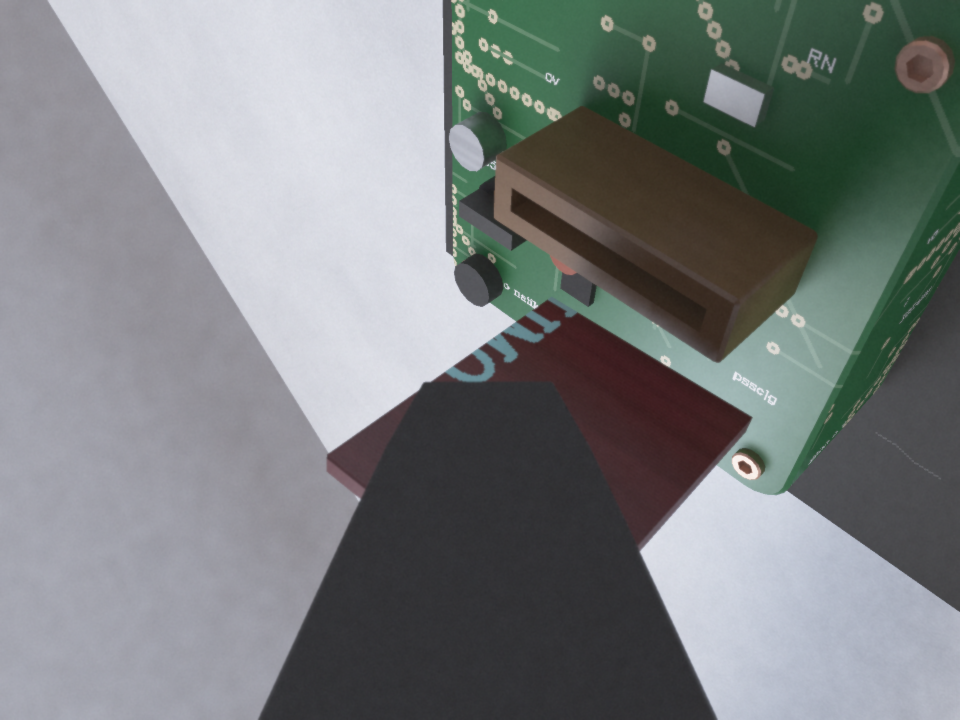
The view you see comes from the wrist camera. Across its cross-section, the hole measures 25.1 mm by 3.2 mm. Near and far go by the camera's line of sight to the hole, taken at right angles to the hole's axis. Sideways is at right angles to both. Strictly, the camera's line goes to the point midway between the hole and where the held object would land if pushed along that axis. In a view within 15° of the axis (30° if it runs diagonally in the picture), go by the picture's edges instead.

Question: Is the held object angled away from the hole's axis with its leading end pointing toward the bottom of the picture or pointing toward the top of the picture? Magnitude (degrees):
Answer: 0 degrees

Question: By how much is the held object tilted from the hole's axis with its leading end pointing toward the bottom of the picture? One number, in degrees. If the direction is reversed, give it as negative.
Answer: 0

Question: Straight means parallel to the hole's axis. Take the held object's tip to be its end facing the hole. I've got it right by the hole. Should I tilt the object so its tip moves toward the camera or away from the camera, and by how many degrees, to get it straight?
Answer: Tip toward the camera, 9°

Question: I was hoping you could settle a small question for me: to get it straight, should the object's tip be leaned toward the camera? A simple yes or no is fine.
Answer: Yes
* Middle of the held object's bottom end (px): (645, 360)
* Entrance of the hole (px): (600, 256)
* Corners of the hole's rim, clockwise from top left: (511, 187), (706, 309), (699, 332), (510, 211)
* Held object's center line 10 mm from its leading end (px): (589, 409)
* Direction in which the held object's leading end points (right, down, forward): [0.64, -0.46, 0.62]
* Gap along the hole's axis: 2.4 mm
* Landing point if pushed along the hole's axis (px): (659, 347)
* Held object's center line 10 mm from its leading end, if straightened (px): (580, 415)
